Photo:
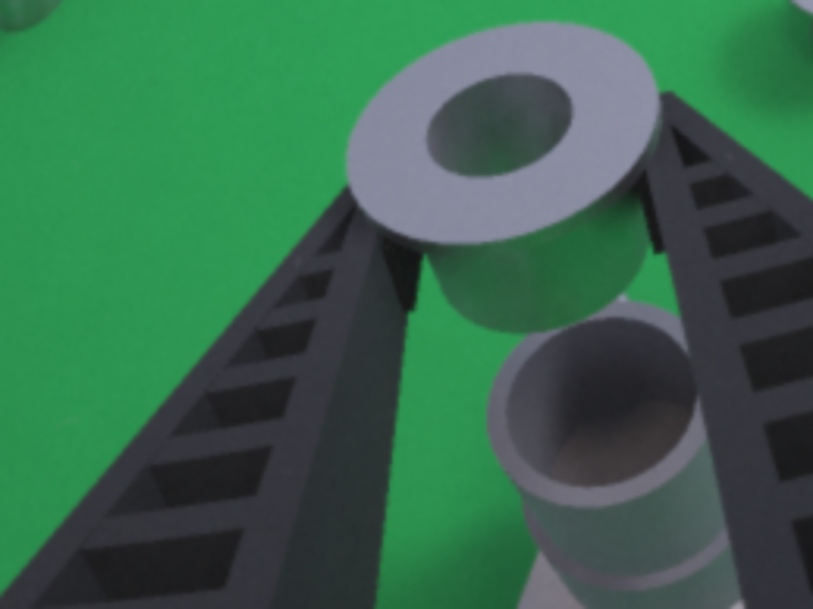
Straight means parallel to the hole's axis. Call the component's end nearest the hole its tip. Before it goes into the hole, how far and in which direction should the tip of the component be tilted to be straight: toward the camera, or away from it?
5° away from the camera

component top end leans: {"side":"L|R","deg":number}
{"side":"R","deg":4}

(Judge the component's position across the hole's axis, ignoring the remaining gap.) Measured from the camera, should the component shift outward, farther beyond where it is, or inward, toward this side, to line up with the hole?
Inward

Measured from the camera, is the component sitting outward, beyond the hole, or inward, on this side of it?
Outward

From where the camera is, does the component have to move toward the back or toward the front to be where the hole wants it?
front
